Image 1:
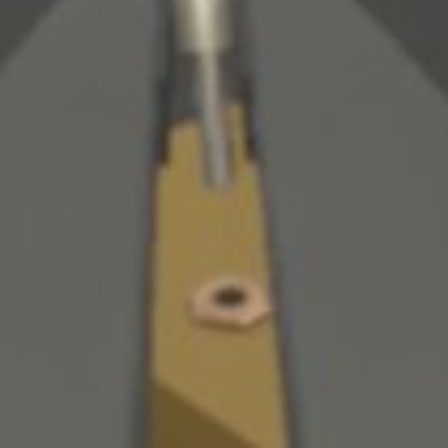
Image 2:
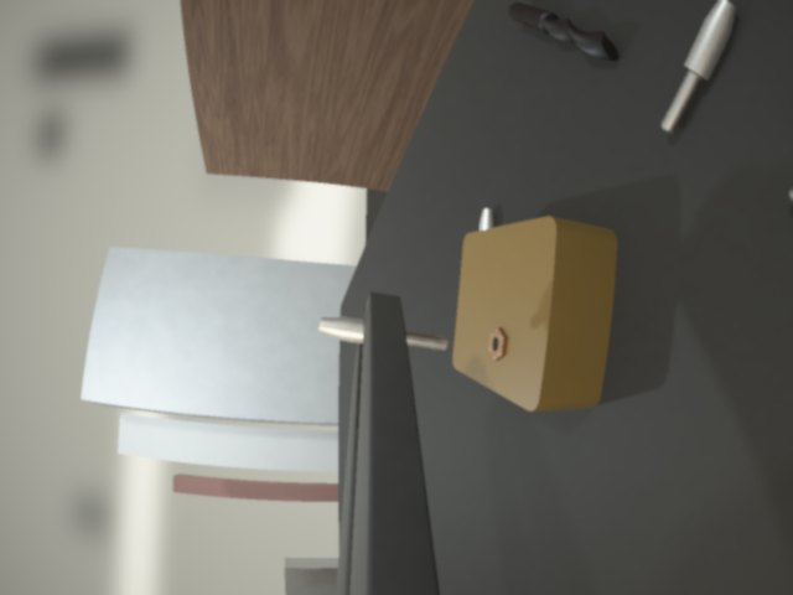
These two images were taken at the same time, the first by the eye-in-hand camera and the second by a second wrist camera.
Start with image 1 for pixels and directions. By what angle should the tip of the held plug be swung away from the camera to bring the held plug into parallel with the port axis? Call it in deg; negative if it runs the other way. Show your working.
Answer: If it were straight, the held plug would be seen about 58° from end-on
It's seen about 68° from end-on
Its tail end leans 68 - 58 = 10° away from the camera, so its tip points toward the camera
Answer: 10
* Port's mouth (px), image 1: (230, 297)
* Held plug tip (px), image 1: (221, 187)
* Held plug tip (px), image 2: (447, 344)
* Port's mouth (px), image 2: (495, 344)
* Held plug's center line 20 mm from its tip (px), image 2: (383, 334)
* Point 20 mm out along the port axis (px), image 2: (437, 341)
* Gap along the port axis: 16.6 mm
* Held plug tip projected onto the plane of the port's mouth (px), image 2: (494, 345)
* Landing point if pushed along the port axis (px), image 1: (224, 298)
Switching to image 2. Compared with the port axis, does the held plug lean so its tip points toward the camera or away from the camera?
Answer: Toward
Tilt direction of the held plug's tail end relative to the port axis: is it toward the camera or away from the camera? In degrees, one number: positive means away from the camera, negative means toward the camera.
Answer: 10
